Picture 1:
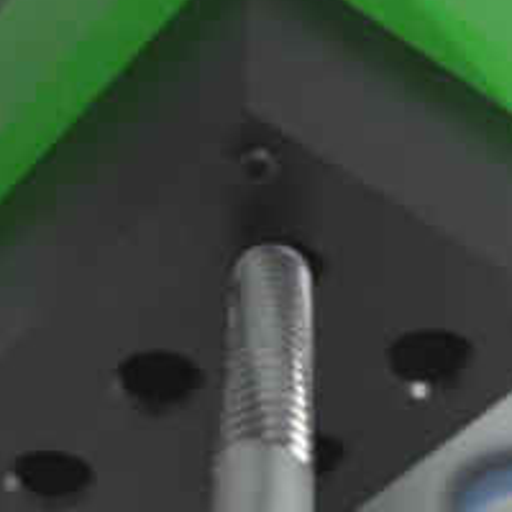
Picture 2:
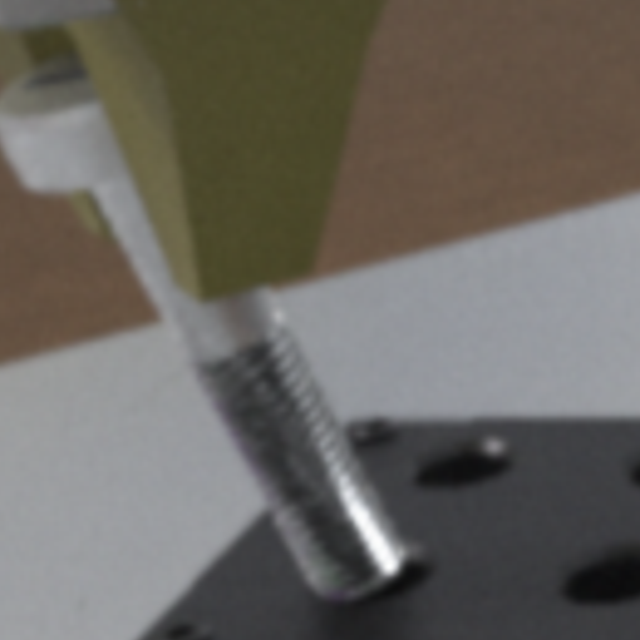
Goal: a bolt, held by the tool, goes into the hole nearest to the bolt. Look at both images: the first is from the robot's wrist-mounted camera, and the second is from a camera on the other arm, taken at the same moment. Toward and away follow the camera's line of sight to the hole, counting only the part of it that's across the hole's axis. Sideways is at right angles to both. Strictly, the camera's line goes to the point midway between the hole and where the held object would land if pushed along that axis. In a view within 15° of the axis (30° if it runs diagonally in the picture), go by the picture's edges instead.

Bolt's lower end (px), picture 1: [272, 276]
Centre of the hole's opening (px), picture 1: [279, 276]
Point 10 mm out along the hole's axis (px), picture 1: [281, 348]
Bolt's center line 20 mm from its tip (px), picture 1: [266, 400]
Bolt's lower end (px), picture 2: [360, 570]
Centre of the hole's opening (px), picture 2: [373, 573]
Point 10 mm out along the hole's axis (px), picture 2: [356, 489]
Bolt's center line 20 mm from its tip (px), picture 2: [279, 419]
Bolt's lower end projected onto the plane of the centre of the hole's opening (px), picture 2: [362, 580]
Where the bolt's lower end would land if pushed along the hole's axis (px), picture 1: [272, 268]

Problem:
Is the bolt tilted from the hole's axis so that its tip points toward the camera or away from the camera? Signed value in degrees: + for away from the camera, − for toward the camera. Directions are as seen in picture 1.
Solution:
14

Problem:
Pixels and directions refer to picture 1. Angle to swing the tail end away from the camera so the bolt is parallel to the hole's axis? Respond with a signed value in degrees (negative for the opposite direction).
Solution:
14

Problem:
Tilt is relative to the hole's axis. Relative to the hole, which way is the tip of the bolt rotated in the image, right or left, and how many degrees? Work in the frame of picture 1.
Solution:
Right, 3 degrees

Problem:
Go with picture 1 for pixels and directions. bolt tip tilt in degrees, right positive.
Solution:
3
